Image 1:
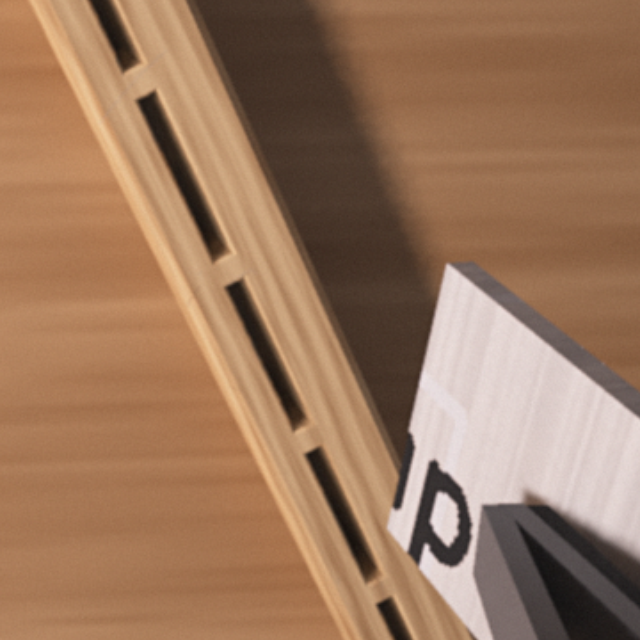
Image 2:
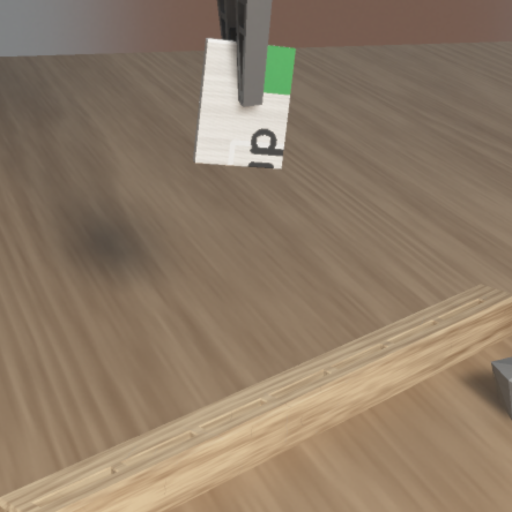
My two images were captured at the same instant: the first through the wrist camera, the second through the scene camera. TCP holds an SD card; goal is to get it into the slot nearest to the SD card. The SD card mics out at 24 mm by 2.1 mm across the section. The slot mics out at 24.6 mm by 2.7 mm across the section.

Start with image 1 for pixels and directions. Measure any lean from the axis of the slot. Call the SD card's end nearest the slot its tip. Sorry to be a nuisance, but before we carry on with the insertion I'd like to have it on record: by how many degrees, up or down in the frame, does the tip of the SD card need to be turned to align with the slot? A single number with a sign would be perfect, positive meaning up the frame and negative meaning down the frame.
-8°
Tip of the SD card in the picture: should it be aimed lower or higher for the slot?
lower
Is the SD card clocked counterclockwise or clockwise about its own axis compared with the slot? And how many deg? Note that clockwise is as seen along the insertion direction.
Clockwise, 28°
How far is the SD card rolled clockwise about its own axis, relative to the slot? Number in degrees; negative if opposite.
28
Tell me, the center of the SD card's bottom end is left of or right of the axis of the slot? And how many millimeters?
Right, 0.5 mm
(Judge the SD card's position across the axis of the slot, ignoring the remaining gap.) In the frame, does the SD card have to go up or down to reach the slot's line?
It has to go down in the frame.
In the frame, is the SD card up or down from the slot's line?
It's up from the line in the frame.
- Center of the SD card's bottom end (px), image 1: (426, 400)
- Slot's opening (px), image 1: (186, 179)
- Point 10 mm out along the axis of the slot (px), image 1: (207, 199)
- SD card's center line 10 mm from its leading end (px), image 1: (497, 472)
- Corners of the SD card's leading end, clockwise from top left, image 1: (445, 262), (471, 260), (409, 524), (386, 526)
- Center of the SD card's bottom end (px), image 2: (237, 165)
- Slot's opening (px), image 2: (234, 413)
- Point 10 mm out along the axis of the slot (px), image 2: (235, 382)
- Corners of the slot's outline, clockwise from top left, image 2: (200, 426), (260, 398), (267, 401), (207, 429)
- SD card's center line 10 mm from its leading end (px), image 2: (241, 127)
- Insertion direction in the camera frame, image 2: [-0.04, 0.93, 0.35]
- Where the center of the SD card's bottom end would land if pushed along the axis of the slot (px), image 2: (231, 413)
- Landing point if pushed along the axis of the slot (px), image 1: (190, 172)
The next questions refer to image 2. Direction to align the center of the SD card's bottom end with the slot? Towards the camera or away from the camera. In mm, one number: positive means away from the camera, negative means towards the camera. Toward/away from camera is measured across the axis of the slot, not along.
-0.2
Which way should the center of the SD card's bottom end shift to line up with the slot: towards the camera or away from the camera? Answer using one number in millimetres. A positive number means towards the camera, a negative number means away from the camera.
0.2
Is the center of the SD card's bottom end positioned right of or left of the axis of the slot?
Left
